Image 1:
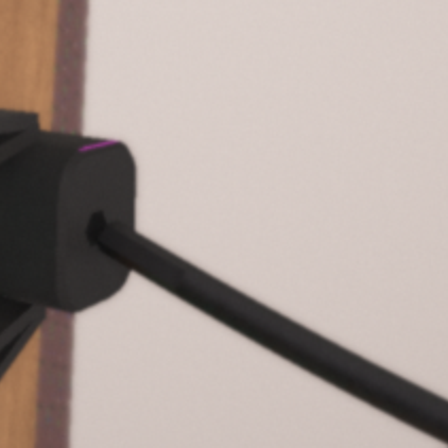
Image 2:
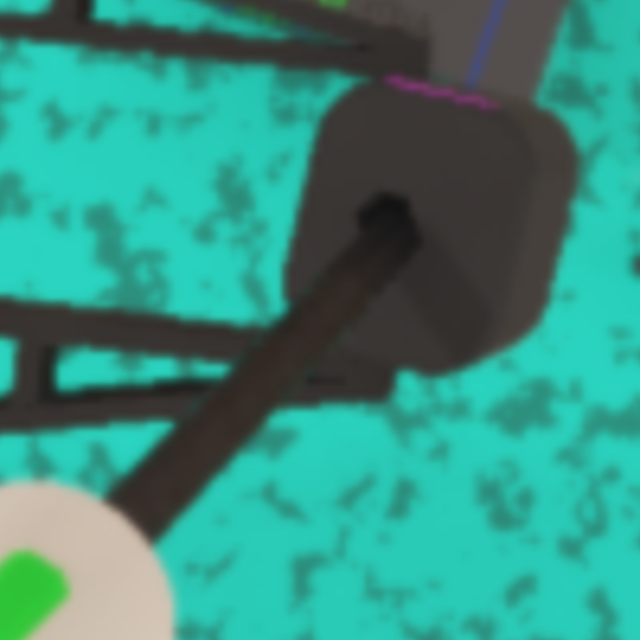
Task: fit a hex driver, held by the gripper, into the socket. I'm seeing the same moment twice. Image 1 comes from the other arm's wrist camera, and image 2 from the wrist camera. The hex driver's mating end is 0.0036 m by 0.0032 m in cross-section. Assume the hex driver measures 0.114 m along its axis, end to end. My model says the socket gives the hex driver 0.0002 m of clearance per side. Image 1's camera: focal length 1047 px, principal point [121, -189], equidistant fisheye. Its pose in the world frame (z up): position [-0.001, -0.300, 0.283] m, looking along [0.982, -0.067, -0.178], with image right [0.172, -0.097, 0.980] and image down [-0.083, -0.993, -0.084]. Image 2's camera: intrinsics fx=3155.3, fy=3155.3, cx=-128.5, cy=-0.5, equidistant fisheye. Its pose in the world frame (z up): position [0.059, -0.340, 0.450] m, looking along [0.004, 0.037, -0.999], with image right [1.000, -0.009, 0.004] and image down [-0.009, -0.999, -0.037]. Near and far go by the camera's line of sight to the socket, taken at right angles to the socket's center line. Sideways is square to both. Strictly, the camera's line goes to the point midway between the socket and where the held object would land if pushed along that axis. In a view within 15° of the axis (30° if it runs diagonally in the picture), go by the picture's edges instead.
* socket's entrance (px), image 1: [96, 228]
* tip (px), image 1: [106, 234]
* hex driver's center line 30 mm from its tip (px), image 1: [369, 382]
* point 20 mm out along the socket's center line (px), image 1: [285, 259]
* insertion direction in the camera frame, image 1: [-0.85, 0.05, 0.52]
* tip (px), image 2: [395, 235]
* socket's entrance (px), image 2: [386, 221]
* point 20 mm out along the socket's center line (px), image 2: [313, 234]
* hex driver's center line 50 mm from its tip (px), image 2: [58, 595]
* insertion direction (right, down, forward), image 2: [0.35, 0.03, 0.93]
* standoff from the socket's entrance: 1 mm
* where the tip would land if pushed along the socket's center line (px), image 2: [397, 235]
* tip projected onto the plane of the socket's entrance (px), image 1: [101, 232]

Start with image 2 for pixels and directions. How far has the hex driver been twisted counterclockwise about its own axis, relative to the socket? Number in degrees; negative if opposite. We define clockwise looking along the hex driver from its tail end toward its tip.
+5

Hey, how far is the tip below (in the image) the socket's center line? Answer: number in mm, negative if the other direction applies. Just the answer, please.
+1

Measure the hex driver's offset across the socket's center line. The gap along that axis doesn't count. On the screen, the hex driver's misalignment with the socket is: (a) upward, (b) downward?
(b) downward

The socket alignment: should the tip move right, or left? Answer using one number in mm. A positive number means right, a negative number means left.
-1

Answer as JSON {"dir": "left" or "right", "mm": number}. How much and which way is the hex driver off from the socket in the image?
{"dir": "right", "mm": 1}

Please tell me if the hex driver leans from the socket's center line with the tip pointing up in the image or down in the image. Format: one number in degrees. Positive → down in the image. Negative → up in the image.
-18

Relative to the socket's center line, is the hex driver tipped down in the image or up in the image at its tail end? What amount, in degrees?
down, 18°
